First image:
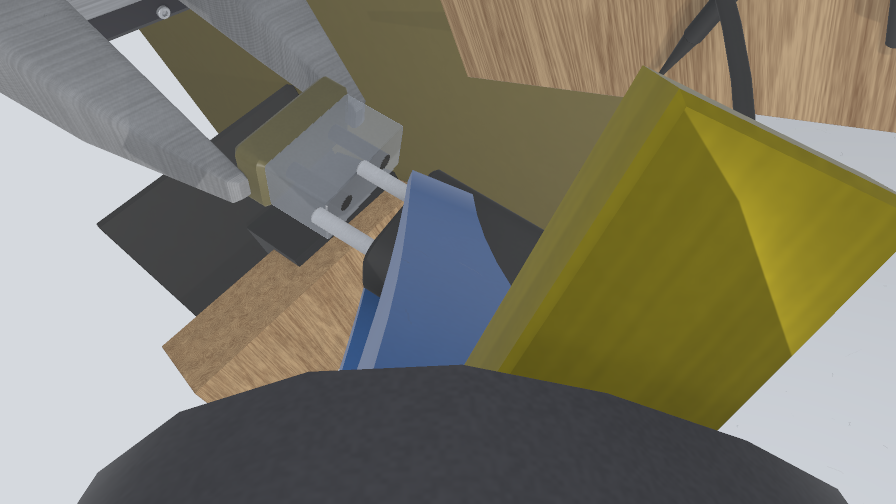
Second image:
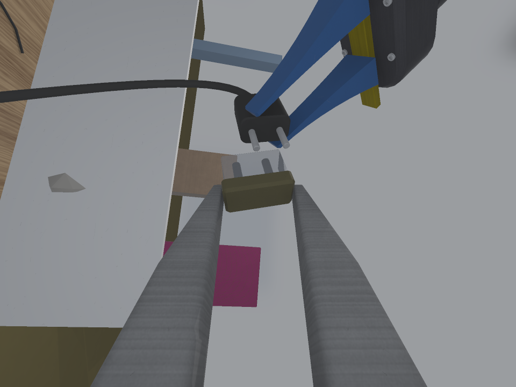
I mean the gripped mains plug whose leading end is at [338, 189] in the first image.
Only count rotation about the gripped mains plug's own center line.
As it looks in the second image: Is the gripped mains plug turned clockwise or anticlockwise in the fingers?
clockwise
